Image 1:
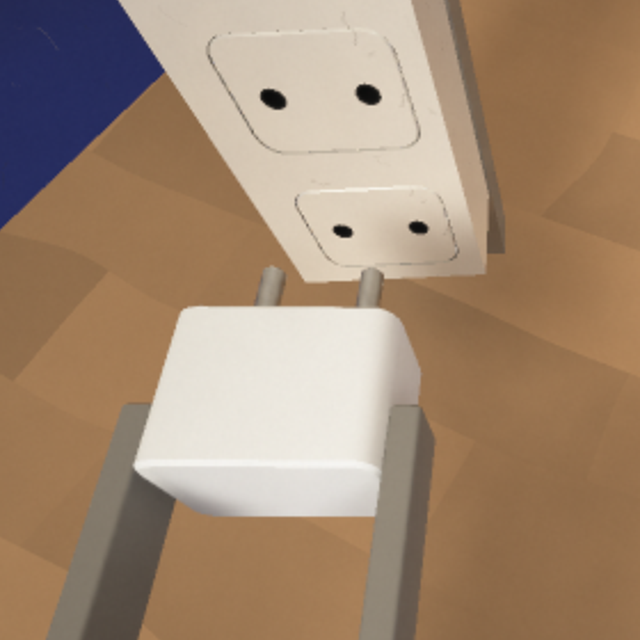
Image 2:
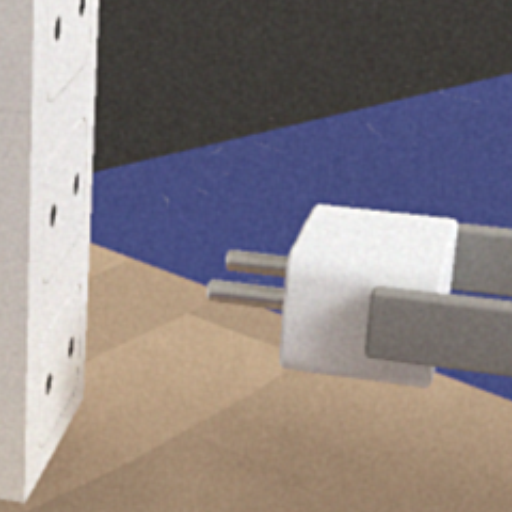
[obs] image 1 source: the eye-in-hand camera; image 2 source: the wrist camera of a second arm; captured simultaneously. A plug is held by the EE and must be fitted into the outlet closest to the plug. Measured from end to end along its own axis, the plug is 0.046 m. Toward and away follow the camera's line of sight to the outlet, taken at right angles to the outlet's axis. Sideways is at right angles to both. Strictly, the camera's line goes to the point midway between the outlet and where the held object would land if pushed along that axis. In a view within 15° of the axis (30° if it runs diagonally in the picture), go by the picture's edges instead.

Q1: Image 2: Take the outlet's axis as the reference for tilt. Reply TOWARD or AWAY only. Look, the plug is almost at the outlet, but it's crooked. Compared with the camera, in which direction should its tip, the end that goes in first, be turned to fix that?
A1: TOWARD
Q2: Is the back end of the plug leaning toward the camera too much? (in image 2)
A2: Yes
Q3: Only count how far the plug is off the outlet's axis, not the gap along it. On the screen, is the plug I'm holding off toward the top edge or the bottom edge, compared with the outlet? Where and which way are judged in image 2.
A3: bottom
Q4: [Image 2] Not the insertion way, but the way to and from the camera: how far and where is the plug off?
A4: 5.0 mm too far from the camera
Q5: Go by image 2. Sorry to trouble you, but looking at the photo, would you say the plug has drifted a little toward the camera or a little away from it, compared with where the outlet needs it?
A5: away
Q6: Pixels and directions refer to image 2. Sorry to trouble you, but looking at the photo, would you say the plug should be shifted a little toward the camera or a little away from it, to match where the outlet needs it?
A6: toward
